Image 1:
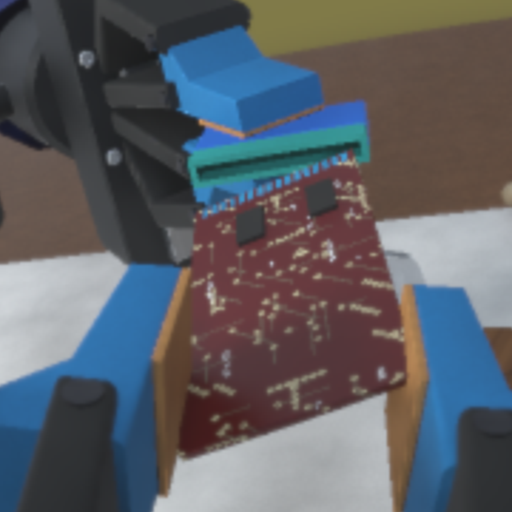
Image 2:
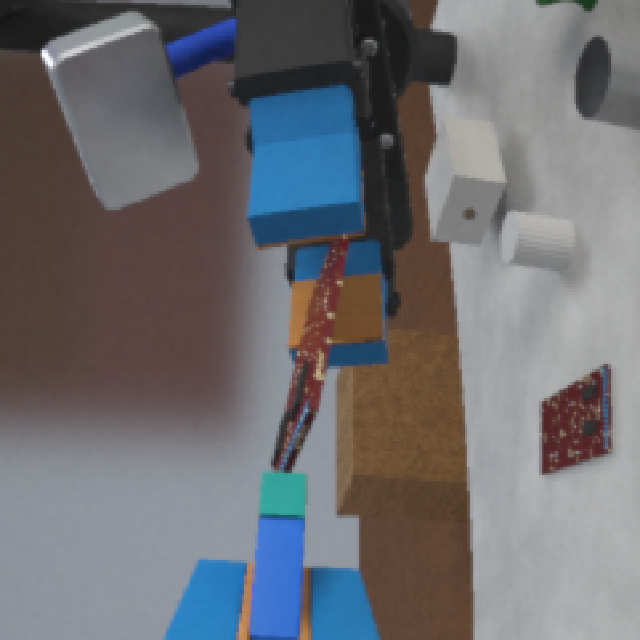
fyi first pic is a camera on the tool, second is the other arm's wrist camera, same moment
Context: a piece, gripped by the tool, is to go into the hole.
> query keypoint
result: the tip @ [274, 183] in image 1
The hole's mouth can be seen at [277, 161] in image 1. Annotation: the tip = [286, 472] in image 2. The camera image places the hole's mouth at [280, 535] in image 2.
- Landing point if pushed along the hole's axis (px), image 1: [279, 162]
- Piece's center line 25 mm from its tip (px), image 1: [280, 248]

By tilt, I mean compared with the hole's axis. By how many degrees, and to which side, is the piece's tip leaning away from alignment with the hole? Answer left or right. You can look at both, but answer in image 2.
6 degrees, left

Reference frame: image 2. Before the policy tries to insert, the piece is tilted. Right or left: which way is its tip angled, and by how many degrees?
Left, 6 degrees
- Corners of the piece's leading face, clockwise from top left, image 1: [195, 212], [352, 148], [354, 155], [199, 218]

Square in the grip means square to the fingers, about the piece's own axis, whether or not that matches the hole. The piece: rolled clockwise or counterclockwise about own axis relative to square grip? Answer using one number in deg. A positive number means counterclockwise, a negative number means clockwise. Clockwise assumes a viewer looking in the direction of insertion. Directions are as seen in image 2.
26
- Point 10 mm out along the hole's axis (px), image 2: [284, 483]

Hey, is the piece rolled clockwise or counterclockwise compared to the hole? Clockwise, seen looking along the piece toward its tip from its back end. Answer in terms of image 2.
Counterclockwise
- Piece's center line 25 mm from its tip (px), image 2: [306, 374]
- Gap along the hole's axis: 12.5 mm
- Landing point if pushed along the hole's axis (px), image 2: [282, 536]

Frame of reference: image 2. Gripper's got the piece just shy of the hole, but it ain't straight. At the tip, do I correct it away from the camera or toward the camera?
Away

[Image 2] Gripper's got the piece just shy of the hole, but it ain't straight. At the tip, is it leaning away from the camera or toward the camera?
Toward
